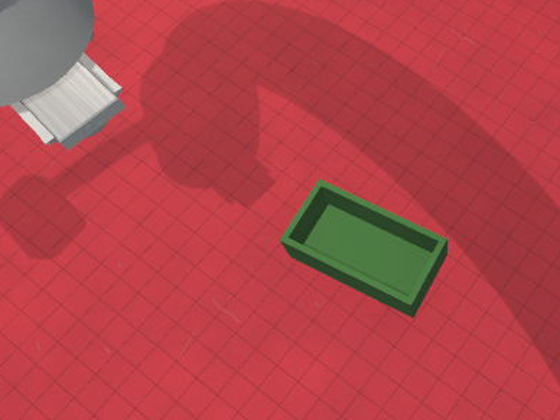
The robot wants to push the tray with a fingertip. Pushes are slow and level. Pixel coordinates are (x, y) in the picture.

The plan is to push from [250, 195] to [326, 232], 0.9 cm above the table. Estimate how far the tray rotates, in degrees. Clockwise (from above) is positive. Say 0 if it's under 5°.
0
